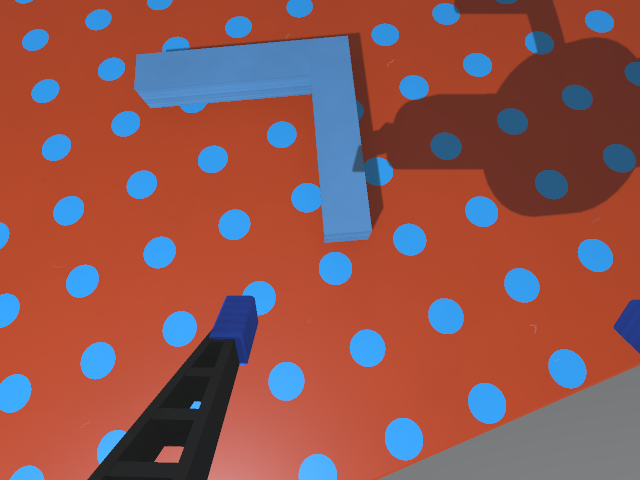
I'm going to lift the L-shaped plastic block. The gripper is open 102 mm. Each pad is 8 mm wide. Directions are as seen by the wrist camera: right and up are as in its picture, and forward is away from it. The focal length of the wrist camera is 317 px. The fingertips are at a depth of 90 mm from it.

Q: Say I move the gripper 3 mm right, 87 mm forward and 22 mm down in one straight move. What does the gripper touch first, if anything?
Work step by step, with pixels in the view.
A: Path of the gripper's tip: [435, 311] to [383, 315]
Height above the table: 104 mm to 15 mm
Nothing is in the way.
Answer: Nothing
